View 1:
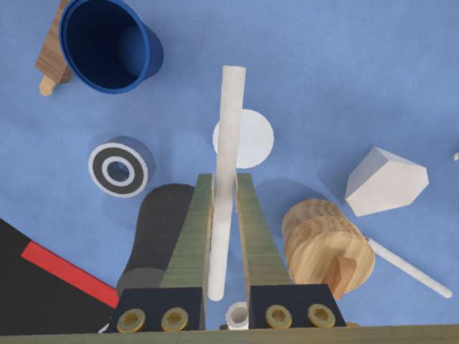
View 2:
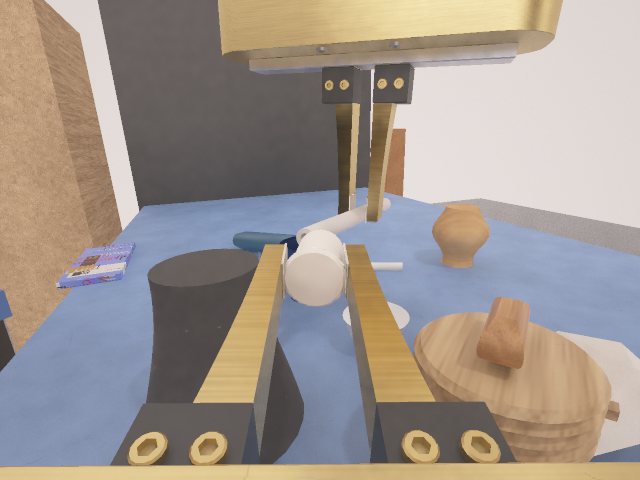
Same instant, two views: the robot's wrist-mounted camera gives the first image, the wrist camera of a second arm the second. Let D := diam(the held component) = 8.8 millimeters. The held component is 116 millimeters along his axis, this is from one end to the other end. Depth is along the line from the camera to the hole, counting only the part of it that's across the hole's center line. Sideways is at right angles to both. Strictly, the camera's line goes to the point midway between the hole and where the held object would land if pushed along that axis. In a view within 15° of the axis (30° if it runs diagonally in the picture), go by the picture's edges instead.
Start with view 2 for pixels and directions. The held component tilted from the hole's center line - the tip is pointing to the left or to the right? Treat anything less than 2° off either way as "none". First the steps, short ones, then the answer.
Tip at (305,238)
50 mm back along its center line: (349,219)
If it were straight, that would be at (316,210)
The difference has a component of 34.2 px to the right
At about 1.8 px/mm, that's 34.2 / 1.8 = 19.0 mm
Its tail end leans asin(19.0 / 50) = 22° that way, so its tip points to the left
Answer: left
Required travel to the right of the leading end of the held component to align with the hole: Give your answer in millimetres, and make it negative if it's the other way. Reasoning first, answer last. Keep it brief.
Tip at (305,238), hole at (320,250)
Gap along the axis ≈ 18.2 mm
Pushed straight in, it lands at (298,253)
Its miss has a component of 20.0 px to the left
Scale that way ≈ 2.7 px/mm
Offset = 20.0 / 2.7 = 7.4 mm
Answer: 7.4
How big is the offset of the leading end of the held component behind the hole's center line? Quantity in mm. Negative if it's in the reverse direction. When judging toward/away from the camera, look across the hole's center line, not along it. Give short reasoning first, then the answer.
View 2: tip at (305,238), hole at (320,250)
View 1: tip at (215,294), hole at (239,314)
Let g be the gap along the axis, d the offset away from view 2's camera, and s the offset to the right in view 2
s ≈ -7.4 mm
In view 2 it looks 3.5 mm out along the axis: 0.36 g - 0.93 d - 0.08 s = 3.5
In view 1 it looks 14.4 mm out along the axis: 0.61 g + 0.79 d - 0.04 s = 14.4
Solving: g = 18.1 mm, d = 3.9 mm
Answer: 3.9
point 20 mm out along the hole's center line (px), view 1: (228,291)
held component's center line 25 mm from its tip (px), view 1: (218,258)
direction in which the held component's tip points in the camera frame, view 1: [-0.08, 0.93, 0.37]
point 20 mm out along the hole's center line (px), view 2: (324,234)
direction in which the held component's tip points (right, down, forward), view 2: [-0.46, 0.24, -0.86]
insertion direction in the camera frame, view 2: [-0.09, 0.34, -0.94]
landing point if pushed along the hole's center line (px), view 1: (225,314)
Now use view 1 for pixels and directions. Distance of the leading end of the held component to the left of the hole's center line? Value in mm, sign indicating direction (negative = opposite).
7.1
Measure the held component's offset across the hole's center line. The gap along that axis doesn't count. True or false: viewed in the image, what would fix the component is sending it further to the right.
True
